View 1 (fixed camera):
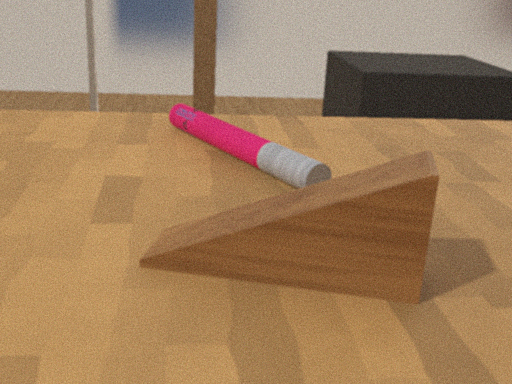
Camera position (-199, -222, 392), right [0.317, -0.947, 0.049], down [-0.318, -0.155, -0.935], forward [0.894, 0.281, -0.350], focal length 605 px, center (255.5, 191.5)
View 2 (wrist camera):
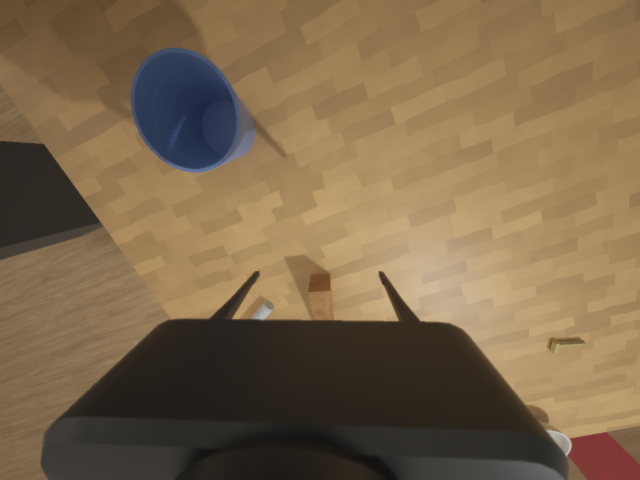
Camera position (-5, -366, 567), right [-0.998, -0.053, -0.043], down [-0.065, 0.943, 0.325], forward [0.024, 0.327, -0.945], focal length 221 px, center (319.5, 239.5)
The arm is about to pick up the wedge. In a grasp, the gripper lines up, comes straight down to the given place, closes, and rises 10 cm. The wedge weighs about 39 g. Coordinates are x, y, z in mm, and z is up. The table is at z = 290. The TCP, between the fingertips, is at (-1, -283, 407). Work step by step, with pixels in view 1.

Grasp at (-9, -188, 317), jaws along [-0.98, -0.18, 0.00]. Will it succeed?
Open fingertips: (323, 269) and (332, 163)
Their height above the table: 27 mm
Way in: clear.
The fingers overlap it by 5 mm from their tips.
Width at the pads: 27 mm
Once gripped, the pads press on it head-on.
Weight: about 39 g
Center of mass: (322, 233), 2 mm horizontally from the middle of where it's gripped
The pads can hold that.
Answer: Yes
